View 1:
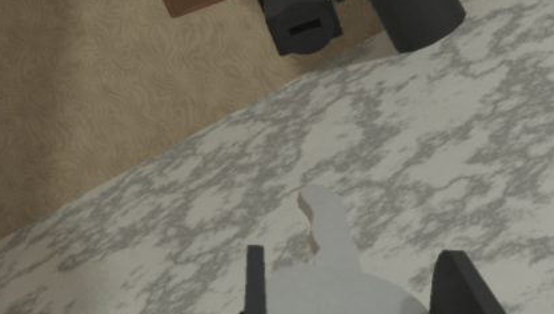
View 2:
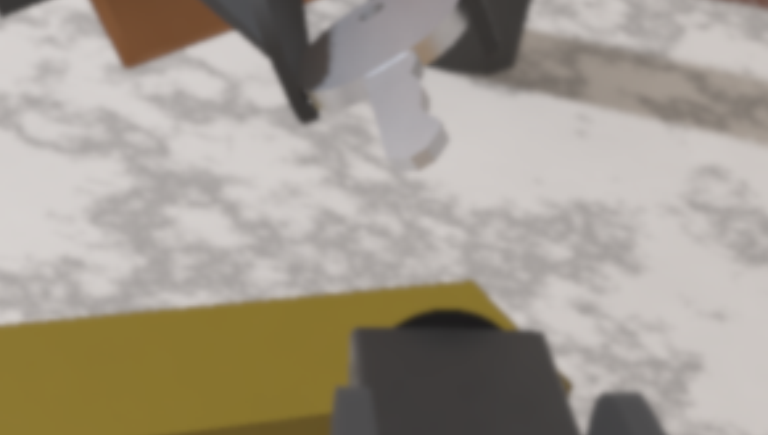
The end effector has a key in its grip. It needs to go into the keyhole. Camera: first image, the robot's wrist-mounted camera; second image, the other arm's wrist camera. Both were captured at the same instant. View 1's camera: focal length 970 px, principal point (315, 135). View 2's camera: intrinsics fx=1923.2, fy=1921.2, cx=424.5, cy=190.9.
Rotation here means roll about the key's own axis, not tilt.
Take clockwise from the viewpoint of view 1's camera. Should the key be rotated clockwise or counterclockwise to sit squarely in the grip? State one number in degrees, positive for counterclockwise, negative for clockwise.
10

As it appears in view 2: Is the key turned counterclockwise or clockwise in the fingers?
counterclockwise

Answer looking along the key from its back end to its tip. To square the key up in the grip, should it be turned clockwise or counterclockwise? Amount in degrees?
10° counterclockwise
